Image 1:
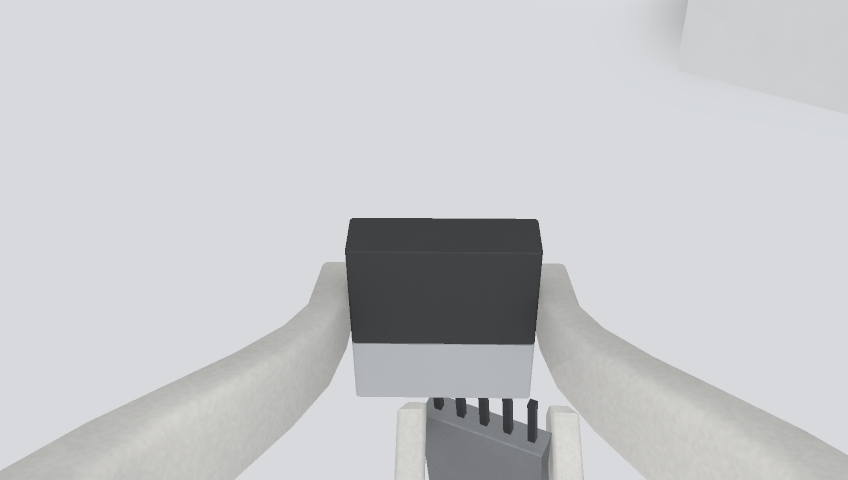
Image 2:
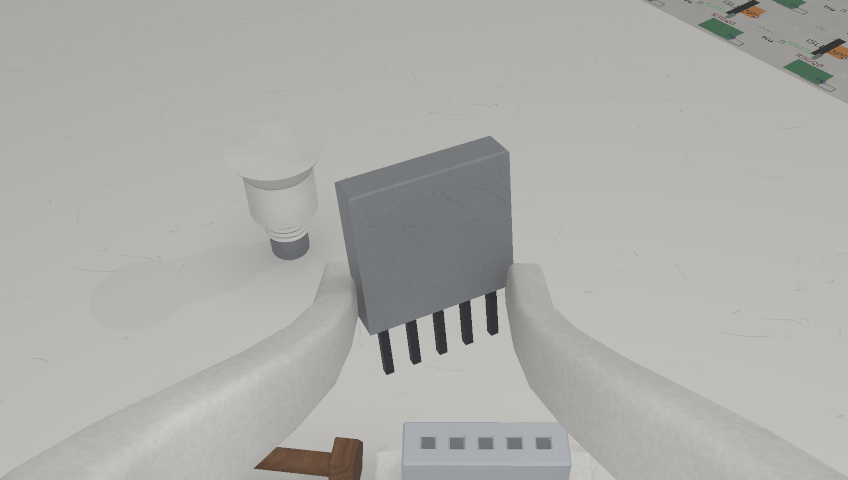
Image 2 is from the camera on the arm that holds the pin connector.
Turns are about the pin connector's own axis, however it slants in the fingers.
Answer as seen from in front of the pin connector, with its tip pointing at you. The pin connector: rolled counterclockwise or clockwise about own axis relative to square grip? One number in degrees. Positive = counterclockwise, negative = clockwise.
-25

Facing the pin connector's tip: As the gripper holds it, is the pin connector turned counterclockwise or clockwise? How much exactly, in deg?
Clockwise, 25°

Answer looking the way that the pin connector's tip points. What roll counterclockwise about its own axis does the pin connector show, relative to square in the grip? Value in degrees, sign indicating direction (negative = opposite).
+25
